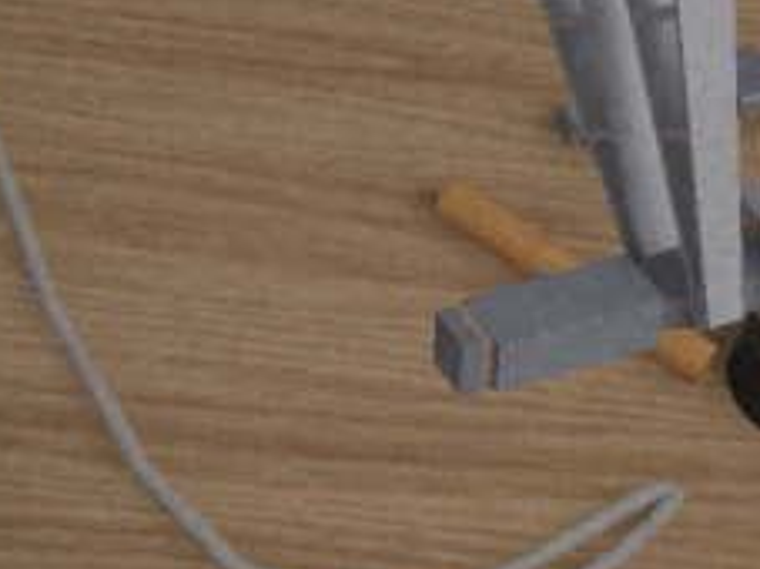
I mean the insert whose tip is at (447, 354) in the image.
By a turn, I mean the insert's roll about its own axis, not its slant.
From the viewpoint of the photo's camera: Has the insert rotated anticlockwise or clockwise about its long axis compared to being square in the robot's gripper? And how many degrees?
Clockwise, 31°

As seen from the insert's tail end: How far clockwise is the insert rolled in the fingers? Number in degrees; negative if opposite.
-31

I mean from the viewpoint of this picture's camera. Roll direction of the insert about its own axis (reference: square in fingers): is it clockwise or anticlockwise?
Clockwise

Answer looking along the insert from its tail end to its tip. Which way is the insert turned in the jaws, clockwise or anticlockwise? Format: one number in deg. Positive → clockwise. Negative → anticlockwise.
-31
